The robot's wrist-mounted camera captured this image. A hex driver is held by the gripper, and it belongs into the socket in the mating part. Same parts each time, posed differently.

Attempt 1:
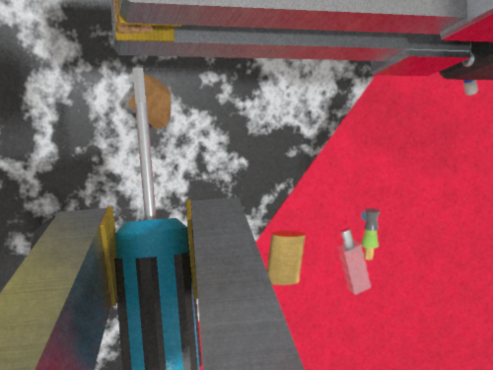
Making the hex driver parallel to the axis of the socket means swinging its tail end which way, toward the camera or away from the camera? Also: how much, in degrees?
0°
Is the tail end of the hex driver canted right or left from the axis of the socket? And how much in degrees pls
0°
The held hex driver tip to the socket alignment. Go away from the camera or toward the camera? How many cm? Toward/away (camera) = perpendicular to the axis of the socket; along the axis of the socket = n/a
0.00 cm
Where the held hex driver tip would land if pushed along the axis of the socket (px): (134, 26)

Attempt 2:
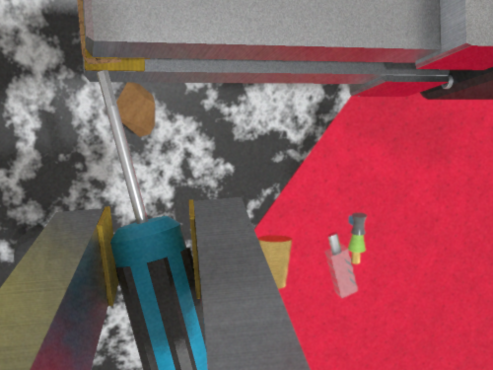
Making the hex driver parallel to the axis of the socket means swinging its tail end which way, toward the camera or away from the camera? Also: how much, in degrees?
Toward, 3°
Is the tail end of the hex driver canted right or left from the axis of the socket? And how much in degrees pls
Right, 10°
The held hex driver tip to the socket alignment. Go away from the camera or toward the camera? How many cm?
Away, 0.18 cm
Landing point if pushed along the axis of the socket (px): (100, 56)
